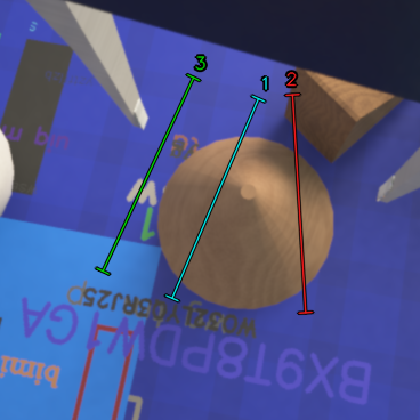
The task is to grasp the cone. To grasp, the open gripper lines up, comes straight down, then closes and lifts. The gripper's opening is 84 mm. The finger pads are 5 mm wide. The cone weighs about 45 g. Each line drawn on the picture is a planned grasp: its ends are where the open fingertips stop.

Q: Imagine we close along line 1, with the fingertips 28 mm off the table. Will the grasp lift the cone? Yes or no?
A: No
